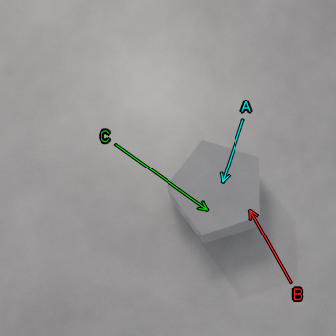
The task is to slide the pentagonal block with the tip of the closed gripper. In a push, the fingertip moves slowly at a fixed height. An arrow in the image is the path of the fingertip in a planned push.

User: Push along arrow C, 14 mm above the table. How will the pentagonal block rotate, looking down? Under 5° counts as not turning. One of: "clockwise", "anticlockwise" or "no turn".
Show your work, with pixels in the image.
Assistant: The push goes from (115, 144) to (206, 209).
In the image, it goes mostly right.
The center of mass is at (218, 193).
The push's line passes below the center of mass.
Pushing right, below the center of mass, turns it counterclockwise.
Answer: anticlockwise
